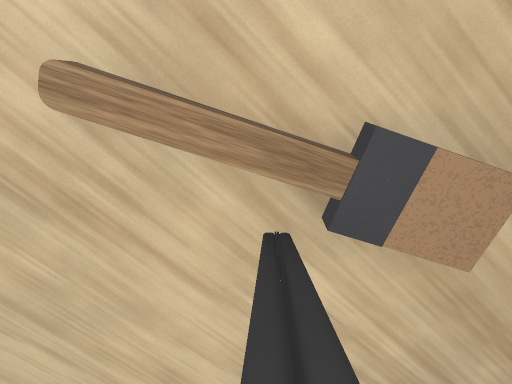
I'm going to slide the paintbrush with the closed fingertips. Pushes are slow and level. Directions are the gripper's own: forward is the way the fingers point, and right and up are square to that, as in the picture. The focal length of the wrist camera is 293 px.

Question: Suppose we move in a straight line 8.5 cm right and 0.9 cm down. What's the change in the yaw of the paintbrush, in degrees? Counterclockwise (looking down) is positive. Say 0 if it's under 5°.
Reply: 0

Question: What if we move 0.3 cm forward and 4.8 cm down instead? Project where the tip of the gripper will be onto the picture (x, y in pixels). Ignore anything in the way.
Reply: (271, 317)
